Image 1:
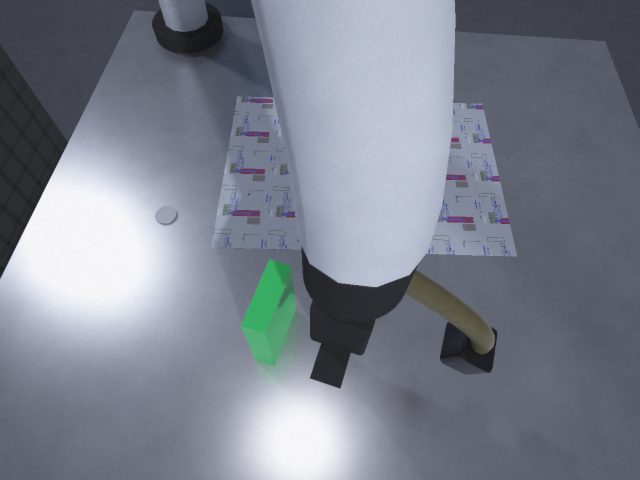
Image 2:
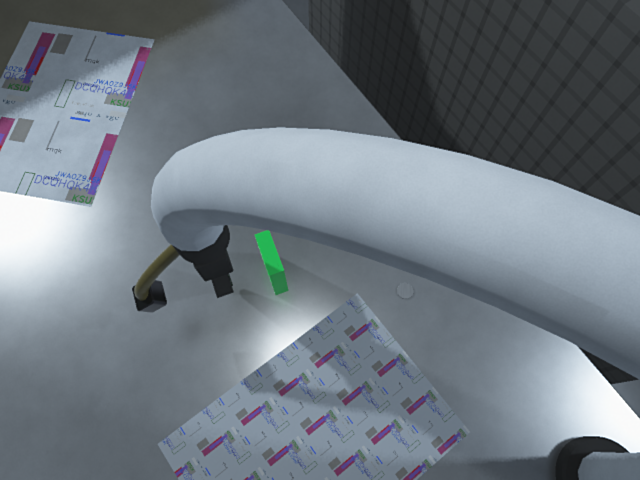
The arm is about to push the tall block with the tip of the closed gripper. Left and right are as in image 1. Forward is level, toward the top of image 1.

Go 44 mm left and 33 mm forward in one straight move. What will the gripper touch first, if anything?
The tall block
